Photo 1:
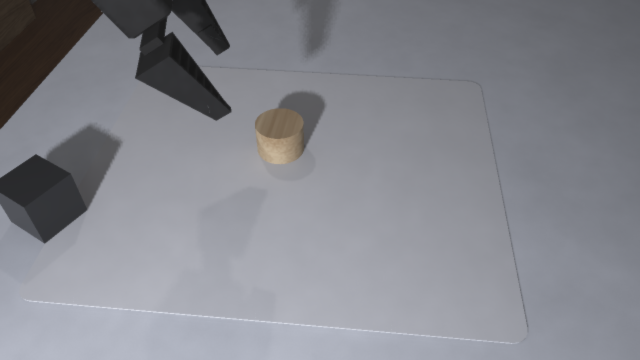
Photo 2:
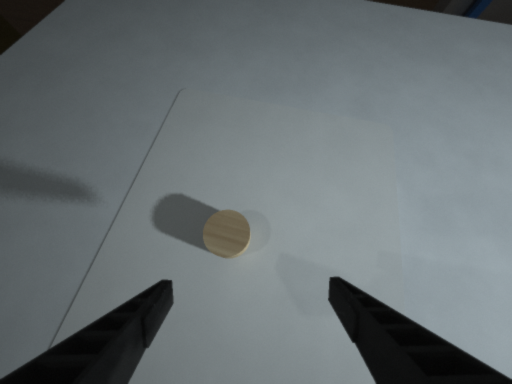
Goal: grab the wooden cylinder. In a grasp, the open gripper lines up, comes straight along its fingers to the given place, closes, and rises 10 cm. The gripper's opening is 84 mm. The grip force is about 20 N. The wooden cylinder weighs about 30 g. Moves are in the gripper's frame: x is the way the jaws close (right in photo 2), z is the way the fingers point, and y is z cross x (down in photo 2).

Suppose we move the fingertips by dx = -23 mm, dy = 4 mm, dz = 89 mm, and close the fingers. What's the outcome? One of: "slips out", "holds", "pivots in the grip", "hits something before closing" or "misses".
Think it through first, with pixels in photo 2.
Open fingertips: [186, 236] and [269, 235]
Their height above the table: 20 mm
Way in: clear.
The fingers overlap it by 17 mm from their tips.
Width at the pads: 44 mm
Once gripped, the pads press on it head-on.
Weight: about 30 g
Center of mass: [228, 234]
The pads can hold that.
Answer: holds
